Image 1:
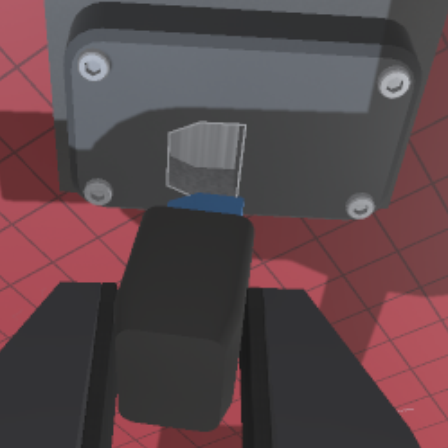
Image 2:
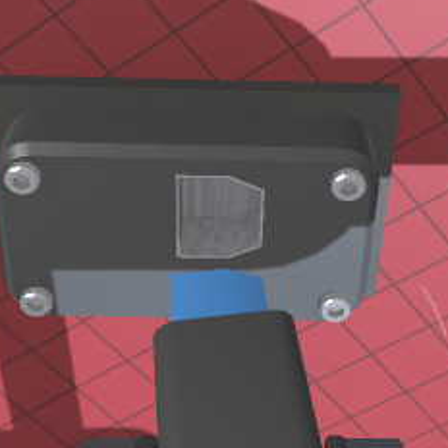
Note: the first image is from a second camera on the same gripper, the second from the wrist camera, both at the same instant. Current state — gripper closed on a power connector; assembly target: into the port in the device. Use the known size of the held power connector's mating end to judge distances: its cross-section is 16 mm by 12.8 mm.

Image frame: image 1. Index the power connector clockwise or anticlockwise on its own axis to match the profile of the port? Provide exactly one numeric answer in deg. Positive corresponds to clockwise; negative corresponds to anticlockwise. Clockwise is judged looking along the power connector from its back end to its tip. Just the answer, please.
2
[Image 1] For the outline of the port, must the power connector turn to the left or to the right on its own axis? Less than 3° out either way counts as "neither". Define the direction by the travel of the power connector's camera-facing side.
neither
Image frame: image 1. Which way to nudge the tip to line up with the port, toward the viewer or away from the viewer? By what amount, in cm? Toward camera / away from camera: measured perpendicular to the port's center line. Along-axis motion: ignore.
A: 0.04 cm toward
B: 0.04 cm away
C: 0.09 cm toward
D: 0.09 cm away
C
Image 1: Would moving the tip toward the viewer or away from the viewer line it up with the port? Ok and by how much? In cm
0.09 cm toward
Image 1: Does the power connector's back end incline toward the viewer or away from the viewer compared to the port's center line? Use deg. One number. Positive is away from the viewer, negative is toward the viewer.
-5
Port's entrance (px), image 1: (204, 161)
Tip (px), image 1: (204, 231)
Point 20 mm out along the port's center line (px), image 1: (204, 230)
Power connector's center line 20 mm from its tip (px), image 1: (187, 305)
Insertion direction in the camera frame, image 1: [0.02, -0.75, 0.66]
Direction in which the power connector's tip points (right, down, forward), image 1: [0.15, -0.69, 0.70]
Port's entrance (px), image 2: (219, 218)
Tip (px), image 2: (216, 307)
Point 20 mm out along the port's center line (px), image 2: (216, 315)
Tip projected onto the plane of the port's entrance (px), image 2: (219, 213)
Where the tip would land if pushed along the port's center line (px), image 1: (204, 165)
